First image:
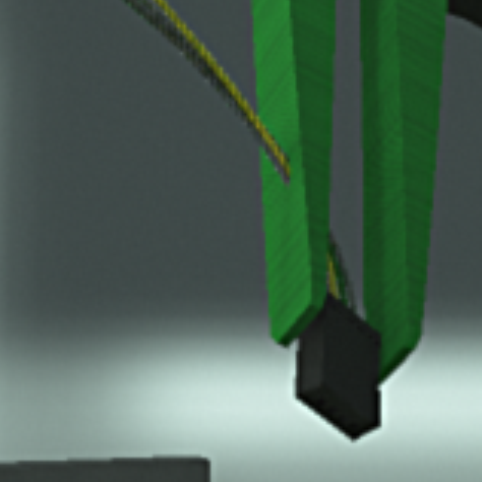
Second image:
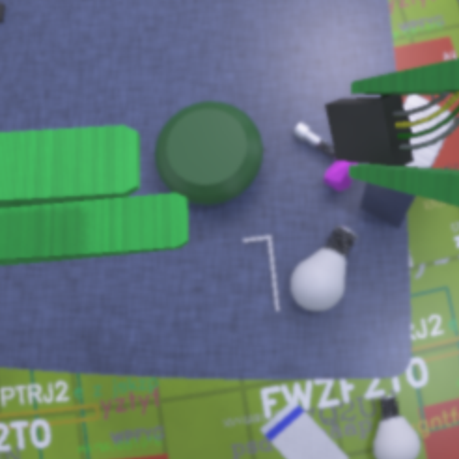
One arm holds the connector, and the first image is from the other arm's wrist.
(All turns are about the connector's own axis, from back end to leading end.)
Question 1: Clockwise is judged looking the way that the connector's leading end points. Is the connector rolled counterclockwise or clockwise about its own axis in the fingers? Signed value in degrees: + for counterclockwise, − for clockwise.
17
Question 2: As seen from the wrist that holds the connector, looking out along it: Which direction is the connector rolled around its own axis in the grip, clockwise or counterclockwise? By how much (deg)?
counterclockwise, 17°
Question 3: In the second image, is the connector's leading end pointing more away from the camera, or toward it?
away
